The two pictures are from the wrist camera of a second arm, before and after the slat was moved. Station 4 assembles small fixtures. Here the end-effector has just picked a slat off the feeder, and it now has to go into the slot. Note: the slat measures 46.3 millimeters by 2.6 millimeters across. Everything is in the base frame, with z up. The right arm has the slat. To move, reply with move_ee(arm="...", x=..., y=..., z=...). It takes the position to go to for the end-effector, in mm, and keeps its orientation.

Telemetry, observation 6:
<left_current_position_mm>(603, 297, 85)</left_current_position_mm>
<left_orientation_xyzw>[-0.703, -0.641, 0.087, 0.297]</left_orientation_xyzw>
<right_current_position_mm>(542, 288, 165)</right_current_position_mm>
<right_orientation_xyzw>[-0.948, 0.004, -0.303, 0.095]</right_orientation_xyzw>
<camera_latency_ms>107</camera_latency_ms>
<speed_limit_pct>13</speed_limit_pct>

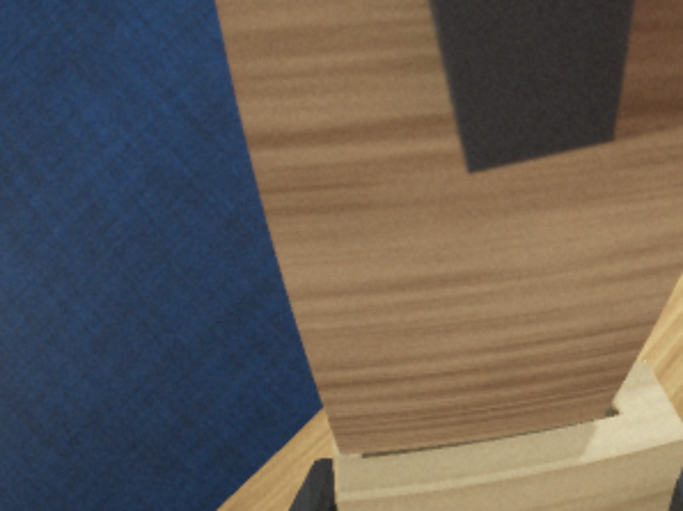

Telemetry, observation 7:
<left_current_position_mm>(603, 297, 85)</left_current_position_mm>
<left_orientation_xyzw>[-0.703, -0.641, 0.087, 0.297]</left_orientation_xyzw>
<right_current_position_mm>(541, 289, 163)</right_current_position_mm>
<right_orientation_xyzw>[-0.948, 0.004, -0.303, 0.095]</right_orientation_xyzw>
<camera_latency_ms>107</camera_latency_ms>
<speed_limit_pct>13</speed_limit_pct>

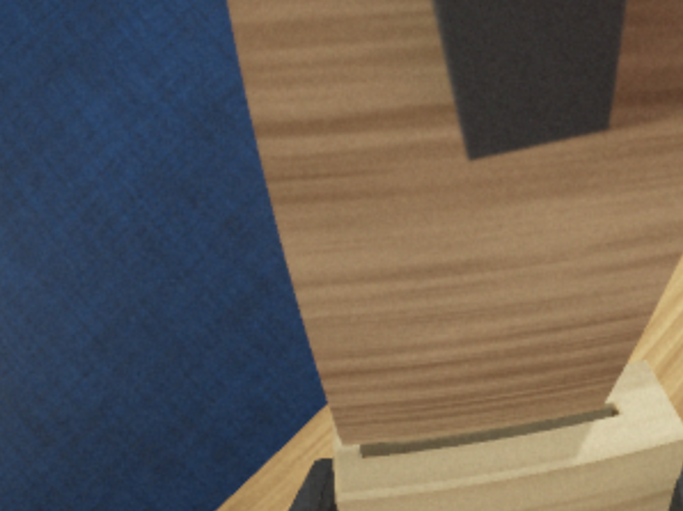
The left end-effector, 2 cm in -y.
move_ee(arm="left", x=603, y=277, z=85)
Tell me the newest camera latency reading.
107 ms
